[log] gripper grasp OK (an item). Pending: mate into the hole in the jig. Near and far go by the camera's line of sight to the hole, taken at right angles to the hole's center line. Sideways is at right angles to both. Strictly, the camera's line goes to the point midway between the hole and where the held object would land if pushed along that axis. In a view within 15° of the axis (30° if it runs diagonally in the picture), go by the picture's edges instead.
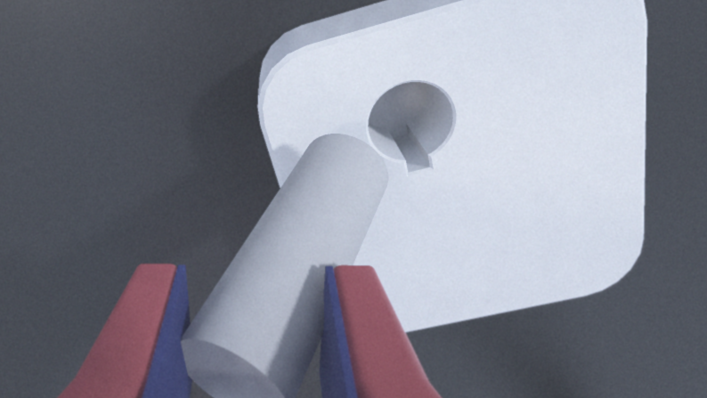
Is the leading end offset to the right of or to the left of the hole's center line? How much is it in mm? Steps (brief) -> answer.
Leading end at (345, 169), hole at (410, 123)
Gap along the axis ≈ 8.0 mm
Pushed straight in, it lands at (339, 151)
Its miss has a component of 76.5 px left
Scale that way ≈ 5.42 px/mm
Offset = 76.5 / 5.42 = 14.1 mm
Answer: 14.1 mm left
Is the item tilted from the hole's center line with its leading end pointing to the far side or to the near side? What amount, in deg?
1 deg to the near side
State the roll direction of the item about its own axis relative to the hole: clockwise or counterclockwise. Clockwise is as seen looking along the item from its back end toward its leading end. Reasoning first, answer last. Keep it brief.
Across its leading end, its midline runs from (305, 159) to (388, 180)
Matched to the hole, that would run from (306, 168) to (387, 170)
So it's rolled about 16° clockwise
Answer: clockwise
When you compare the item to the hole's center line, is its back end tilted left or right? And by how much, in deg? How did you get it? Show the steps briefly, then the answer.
Leading end at (345, 169)
30 mm back along its center line: (272, 303)
If it were straight, that would be at (378, 278)
The difference has a component of 112.8 px left
At about 7.56 px/mm, that's 112.8 / 7.56 = 14.9 mm
Its back end leans asin(14.9 / 30) = 30° that way, so its leading end points right
Answer: 30 deg left
